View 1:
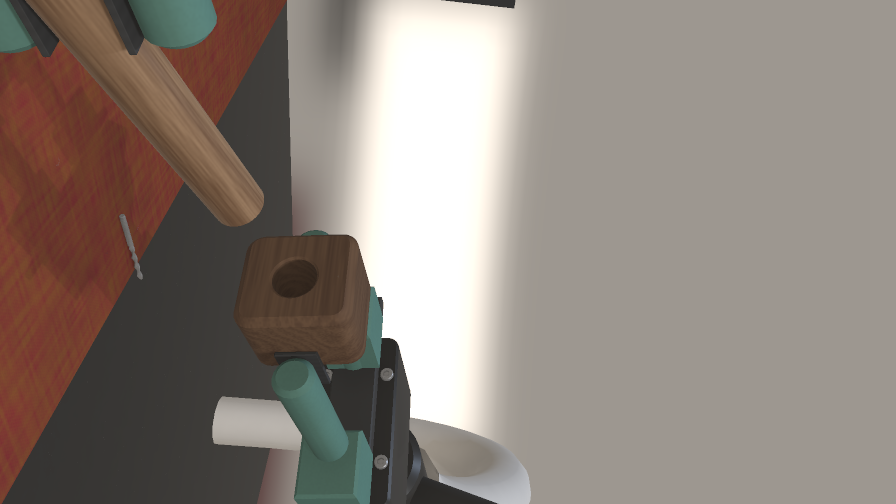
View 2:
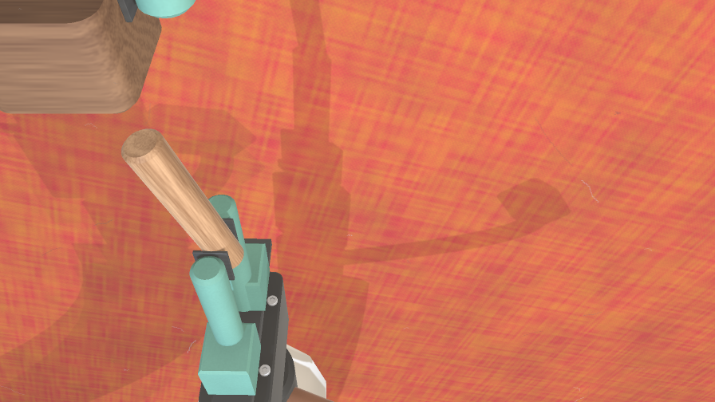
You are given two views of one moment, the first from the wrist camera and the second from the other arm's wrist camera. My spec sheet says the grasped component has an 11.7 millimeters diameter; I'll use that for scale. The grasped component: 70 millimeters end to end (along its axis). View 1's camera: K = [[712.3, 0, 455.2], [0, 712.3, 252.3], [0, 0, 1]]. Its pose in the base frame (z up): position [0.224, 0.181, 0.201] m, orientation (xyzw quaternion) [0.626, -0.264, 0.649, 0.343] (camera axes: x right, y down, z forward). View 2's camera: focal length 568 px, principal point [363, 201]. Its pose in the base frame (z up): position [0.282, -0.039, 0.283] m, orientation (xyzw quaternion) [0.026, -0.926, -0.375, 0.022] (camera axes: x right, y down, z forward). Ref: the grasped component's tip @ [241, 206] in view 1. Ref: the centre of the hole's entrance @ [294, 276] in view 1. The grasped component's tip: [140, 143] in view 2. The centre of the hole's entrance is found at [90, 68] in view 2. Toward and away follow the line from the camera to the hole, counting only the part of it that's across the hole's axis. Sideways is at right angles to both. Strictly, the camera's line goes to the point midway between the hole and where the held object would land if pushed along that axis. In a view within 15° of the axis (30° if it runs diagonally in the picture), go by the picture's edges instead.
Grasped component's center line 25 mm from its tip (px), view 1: [189, 141]
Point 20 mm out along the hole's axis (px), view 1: [273, 230]
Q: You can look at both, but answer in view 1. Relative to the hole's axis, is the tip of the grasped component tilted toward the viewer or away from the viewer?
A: Away
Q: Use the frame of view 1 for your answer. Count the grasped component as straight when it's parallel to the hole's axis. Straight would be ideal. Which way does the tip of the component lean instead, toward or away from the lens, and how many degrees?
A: Away from the lens, 5°
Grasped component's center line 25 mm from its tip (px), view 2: [179, 193]
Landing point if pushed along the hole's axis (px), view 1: [275, 278]
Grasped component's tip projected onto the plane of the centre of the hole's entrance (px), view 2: [97, 53]
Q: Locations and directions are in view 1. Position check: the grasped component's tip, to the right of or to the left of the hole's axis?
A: Left
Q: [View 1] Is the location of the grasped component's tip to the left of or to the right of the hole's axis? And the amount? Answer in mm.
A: 4.4 mm left
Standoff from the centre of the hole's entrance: 29.6 mm
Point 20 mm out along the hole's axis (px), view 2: [122, 131]
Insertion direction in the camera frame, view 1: [0.06, 0.58, 0.81]
